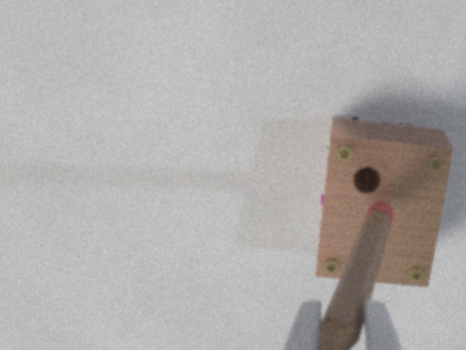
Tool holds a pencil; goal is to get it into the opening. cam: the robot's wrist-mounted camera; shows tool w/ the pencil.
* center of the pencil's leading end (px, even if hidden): [380, 213]
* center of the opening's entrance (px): [367, 180]
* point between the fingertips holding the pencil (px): [342, 307]
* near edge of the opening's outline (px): [366, 167]
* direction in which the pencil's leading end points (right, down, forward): [0.15, -0.19, 0.97]
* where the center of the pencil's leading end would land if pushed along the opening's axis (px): [379, 204]
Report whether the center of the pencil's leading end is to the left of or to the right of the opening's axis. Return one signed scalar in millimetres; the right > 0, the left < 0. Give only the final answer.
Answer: 3.6
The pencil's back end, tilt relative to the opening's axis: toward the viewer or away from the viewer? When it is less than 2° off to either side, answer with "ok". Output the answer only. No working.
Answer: toward
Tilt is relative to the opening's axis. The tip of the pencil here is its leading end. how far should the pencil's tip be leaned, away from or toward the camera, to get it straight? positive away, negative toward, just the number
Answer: -8°
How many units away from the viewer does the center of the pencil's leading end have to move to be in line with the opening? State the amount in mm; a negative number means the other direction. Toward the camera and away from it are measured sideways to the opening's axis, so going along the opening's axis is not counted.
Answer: -9.5
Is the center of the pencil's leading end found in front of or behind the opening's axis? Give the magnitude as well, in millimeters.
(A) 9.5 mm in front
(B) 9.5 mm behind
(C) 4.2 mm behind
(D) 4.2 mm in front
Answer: B
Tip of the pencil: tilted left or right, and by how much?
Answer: Right by 7°
